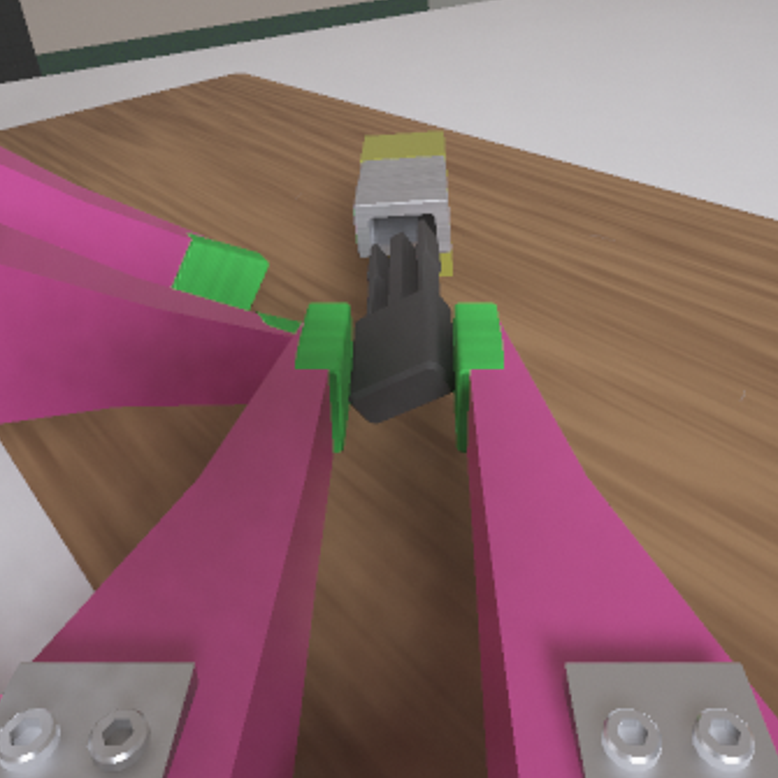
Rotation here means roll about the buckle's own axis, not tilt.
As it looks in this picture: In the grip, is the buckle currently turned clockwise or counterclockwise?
counterclockwise

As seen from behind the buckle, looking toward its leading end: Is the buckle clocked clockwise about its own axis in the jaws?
no

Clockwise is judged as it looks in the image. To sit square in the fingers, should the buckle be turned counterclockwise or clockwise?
clockwise

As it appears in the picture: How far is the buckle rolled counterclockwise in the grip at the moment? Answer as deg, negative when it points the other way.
31
